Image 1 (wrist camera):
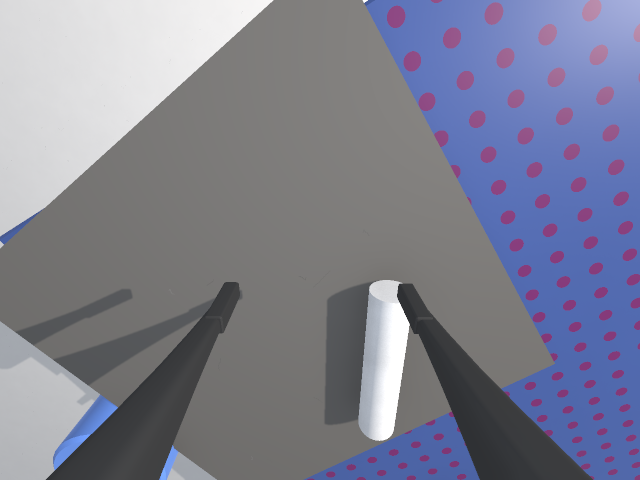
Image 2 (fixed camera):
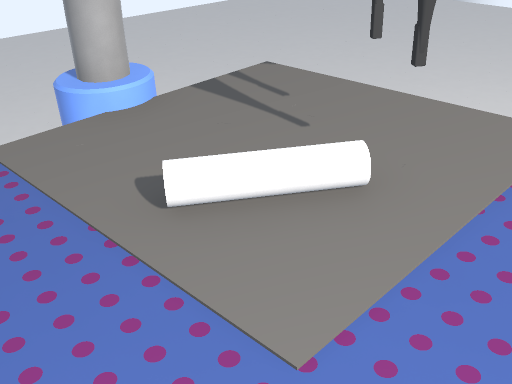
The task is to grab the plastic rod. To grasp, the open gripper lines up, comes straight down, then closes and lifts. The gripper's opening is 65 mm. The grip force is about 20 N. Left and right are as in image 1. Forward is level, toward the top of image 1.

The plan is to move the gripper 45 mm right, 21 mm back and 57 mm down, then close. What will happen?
The fingers miss it, and close on air.

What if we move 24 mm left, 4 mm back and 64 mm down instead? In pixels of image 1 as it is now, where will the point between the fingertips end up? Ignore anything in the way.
(279, 240)

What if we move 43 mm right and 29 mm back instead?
(414, 344)

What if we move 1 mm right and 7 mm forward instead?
(321, 275)

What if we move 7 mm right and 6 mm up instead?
(337, 297)
